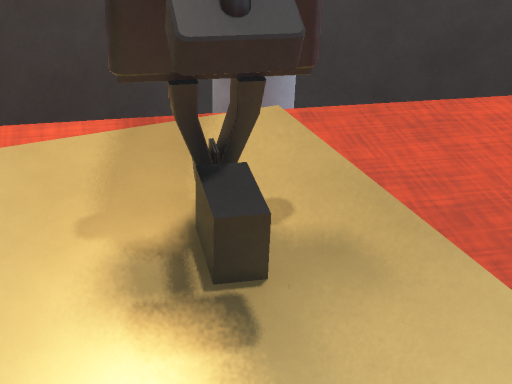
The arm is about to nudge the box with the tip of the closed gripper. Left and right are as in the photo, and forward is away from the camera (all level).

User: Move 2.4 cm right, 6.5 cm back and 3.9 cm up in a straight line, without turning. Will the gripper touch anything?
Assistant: Yes.
